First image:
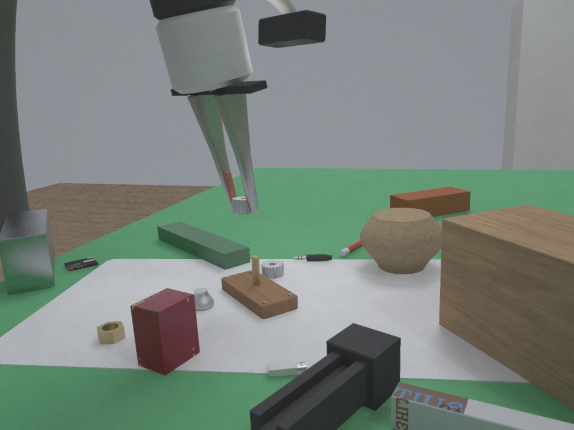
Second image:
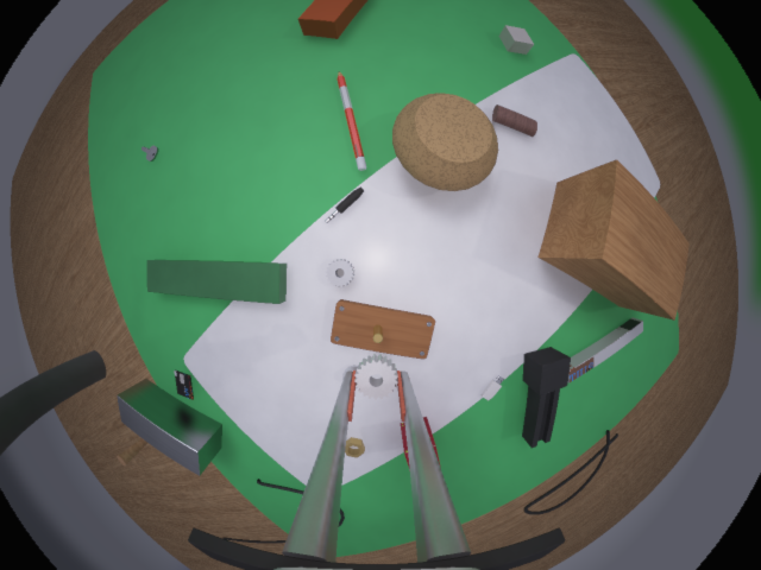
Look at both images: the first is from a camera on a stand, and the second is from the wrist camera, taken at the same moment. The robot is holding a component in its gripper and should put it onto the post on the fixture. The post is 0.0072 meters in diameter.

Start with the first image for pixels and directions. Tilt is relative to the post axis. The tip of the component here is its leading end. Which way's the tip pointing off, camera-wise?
Toward the camera.
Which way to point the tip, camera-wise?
Away from the camera.
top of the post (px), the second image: (378, 338)
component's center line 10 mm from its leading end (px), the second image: (376, 379)
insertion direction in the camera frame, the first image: [0.05, 0.97, 0.25]
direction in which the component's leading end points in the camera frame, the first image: [0.02, 0.98, 0.18]
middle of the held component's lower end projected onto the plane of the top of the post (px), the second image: (376, 347)
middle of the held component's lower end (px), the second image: (377, 372)
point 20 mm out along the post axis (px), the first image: (253, 235)
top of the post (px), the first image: (254, 256)
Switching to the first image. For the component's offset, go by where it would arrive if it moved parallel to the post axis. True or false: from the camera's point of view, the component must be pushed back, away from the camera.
True
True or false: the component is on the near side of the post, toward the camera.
True
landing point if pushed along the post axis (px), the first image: (248, 258)
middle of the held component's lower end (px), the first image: (245, 211)
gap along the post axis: 43.7 mm
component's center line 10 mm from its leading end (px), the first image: (244, 200)
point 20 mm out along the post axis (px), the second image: (378, 347)
